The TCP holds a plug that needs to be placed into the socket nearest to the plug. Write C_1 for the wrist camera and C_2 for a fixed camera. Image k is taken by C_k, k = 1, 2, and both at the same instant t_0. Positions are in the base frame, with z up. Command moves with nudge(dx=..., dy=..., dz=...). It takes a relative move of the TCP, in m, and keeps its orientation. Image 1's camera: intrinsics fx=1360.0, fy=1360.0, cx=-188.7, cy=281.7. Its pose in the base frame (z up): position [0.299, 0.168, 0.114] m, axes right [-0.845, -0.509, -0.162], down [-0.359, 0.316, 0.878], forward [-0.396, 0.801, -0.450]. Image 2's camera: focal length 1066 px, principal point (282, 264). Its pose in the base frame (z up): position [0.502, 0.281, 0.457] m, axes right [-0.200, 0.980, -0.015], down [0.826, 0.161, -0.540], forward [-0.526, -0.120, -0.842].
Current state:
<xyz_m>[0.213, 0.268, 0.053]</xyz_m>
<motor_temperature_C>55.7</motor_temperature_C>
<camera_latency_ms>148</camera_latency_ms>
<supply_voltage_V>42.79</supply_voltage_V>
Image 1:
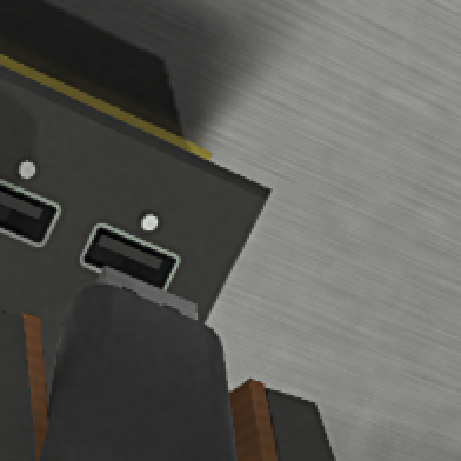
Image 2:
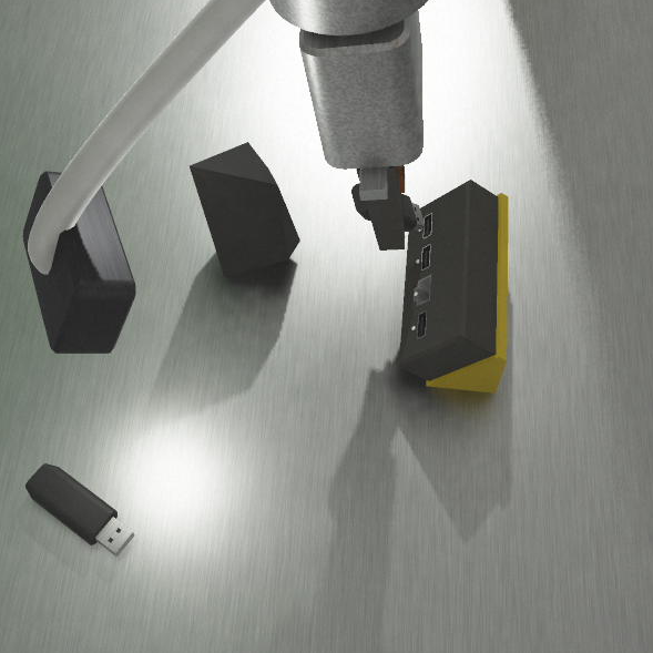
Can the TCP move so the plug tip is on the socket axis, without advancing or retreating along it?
nudge(dx=-0.002, dy=-0.002, dz=-0.002)
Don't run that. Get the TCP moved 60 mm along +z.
nudge(dx=0.000, dy=0.000, dz=0.060)
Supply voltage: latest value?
42.79 V
